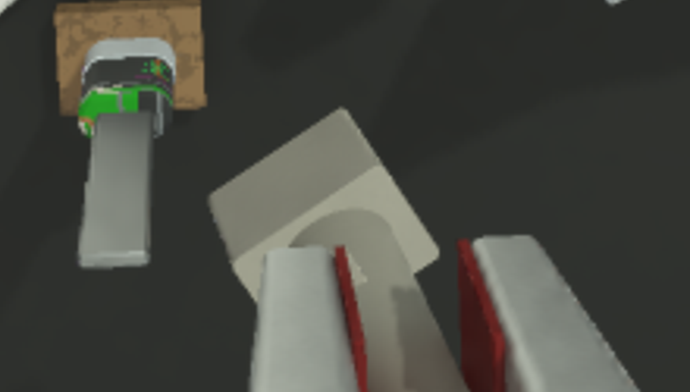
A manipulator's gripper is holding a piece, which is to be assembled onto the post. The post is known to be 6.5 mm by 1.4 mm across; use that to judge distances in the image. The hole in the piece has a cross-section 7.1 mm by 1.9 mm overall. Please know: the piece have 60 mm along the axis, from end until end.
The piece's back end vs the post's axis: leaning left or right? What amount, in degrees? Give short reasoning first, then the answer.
Leading end at (302, 193)
30 mm back along its center line: (359, 303)
If it were straight, that would be at (321, 304)
The difference has a component of 38.0 px right
At about 13.26 px/mm, that's 38.0 / 13.26 = 2.9 mm
Its back end leans asin(2.9 / 30) = 6° that way, so its leading end points left
Answer: 6 deg right
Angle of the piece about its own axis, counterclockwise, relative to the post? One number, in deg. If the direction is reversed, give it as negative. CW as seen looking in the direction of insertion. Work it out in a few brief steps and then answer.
Across its leading end, its midline runs from (233, 239) to (371, 147)
Matched to the post, that would run from (220, 200) to (383, 186)
So it's rolled about 30° counterclockwise
Answer: 30
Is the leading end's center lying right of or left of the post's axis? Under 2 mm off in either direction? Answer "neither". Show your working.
Leading end at (302, 193), post at (112, 261)
Gap along the axis ≈ 5.2 mm
Pushed straight on, it lands at (299, 177)
Its miss has a component of 189.5 px right
Scale that way ≈ 11.2 px/mm
Offset = 189.5 / 11.2 = 16.9 mm
Answer: Right
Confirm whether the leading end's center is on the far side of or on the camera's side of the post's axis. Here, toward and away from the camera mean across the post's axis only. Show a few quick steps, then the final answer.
Leading end at (302, 193), post at (112, 261)
Gap along the axis ≈ 5.2 mm
Pushed straight on, it lands at (299, 177)
Its miss has a component of 76.6 px towards the camera
Scale that way ≈ 10.9 px/mm
Offset = 76.6 / 10.9 = 7.0 mm
Answer: Camera's side
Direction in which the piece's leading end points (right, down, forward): [-0.11, -0.11, 0.99]
